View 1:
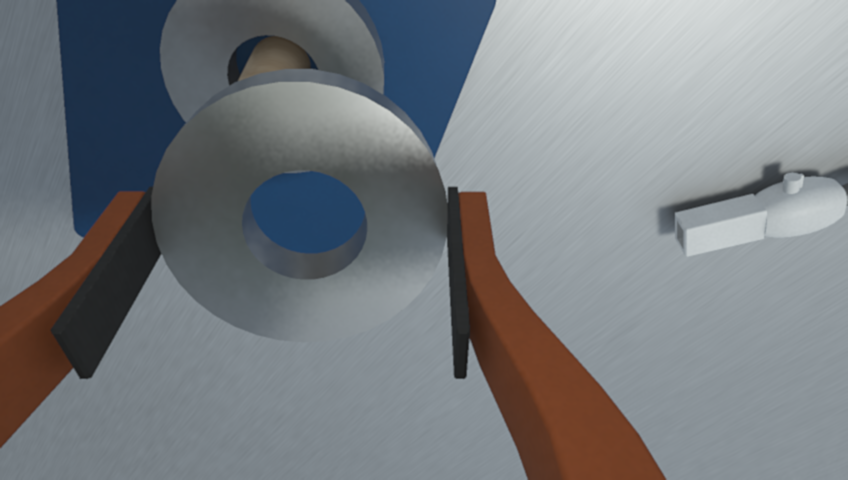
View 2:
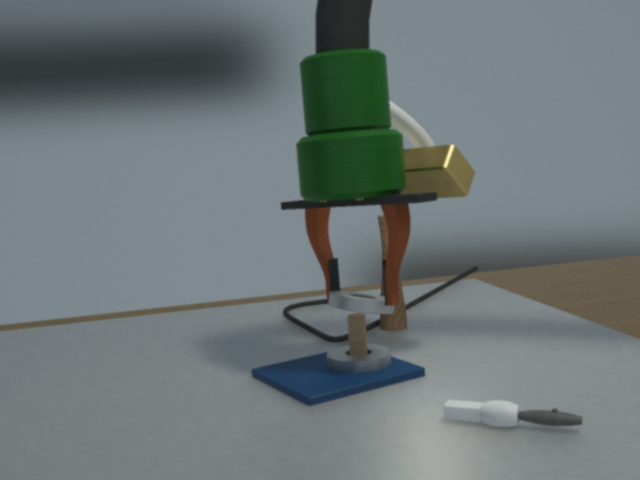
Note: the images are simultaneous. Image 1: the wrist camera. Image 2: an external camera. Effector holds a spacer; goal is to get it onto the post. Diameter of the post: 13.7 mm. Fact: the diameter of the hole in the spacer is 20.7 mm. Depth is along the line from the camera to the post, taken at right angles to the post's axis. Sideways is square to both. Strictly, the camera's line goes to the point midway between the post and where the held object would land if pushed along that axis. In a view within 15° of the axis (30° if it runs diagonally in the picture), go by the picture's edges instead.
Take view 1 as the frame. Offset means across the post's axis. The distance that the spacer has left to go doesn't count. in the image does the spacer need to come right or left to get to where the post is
left
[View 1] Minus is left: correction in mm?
-13 mm
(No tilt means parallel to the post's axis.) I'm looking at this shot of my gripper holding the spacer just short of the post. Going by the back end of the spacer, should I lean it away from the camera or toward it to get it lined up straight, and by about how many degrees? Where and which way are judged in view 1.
Away from the camera, 12°
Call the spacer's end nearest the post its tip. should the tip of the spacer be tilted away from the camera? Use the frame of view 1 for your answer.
no
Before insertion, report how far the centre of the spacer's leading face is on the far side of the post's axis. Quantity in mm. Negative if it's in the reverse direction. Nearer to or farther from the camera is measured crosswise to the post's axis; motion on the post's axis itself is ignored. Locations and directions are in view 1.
3
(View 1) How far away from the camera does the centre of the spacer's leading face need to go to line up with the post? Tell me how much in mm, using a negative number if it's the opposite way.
-3
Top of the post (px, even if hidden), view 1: (249, 148)
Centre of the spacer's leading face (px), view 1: (309, 204)
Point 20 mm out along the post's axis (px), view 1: (223, 214)
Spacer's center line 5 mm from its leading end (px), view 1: (307, 216)
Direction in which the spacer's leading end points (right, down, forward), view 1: [-0.12, -0.48, 0.87]
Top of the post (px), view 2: (356, 315)
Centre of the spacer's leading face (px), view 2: (360, 308)
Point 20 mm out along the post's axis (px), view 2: (354, 289)
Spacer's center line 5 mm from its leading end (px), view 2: (361, 301)
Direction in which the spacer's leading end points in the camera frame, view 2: [-0.12, 0.99, 0.03]
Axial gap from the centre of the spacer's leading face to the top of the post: 8 mm
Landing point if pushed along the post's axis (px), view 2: (361, 318)
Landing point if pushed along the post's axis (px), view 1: (313, 180)
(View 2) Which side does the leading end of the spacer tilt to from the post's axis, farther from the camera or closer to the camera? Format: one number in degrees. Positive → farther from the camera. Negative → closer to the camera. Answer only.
-6
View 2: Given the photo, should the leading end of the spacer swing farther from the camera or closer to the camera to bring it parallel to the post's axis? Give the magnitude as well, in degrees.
Farther, 6°
